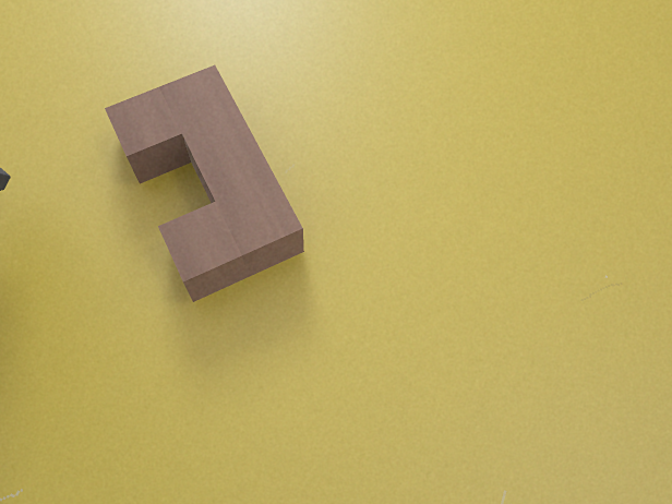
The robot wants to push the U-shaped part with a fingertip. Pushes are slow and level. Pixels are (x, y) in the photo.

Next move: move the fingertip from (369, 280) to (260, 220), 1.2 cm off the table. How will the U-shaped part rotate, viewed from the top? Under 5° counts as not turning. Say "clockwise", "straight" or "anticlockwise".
straight
